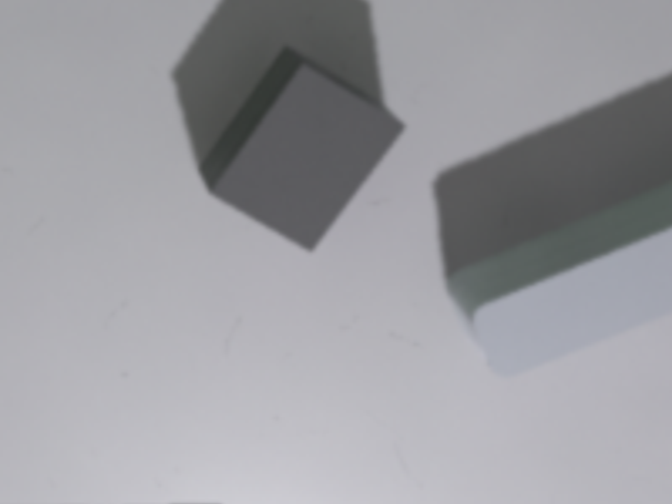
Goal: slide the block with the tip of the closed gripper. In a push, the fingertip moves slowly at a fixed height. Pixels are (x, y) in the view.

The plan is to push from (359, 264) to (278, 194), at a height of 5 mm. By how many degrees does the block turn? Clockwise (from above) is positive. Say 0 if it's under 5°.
46
